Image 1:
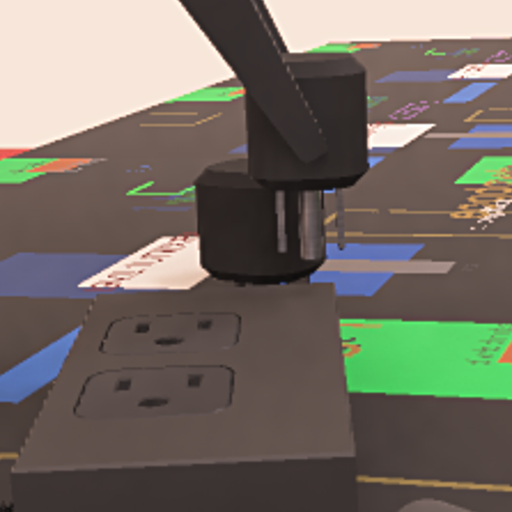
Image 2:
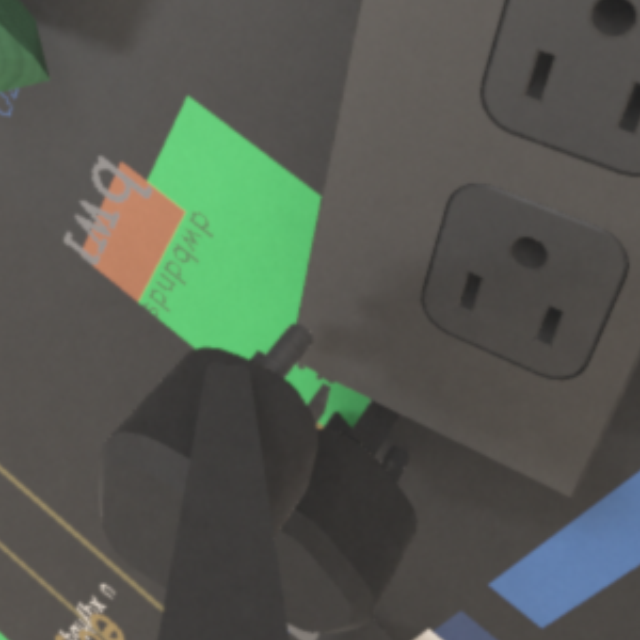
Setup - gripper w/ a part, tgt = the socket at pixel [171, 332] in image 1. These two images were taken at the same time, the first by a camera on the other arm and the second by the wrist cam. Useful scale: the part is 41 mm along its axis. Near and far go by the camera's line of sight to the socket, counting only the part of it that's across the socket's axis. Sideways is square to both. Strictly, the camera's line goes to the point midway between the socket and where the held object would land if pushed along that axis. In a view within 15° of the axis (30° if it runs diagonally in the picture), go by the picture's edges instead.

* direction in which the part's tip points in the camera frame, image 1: [0.05, 0.96, 0.29]
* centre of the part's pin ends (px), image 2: (296, 358)

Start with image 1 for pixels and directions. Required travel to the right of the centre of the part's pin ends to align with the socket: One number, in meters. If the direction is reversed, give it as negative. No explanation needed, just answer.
-0.0299

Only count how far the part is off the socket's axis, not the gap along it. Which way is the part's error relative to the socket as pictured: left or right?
Right
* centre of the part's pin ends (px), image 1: (312, 253)
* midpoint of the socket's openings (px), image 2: (517, 284)
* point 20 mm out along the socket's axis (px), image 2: (474, 362)
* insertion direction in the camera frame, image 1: [0.06, 0.95, 0.30]
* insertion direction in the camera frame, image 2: [0.50, -0.45, 0.74]

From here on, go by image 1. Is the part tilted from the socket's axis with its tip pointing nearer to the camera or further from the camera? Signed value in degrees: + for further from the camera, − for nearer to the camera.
-1

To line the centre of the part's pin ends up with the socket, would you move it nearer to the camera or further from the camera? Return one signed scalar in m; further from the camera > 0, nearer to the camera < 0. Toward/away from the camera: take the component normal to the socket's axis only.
-0.0245

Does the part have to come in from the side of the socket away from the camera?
Yes
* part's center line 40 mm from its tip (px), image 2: (163, 527)
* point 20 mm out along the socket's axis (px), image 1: (164, 234)
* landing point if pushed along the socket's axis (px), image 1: (314, 294)
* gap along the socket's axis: 0.0090 m
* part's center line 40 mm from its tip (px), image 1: (304, 62)

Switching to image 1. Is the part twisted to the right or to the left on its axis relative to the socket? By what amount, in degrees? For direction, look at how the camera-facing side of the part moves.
0 degrees
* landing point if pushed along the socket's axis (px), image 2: (319, 328)
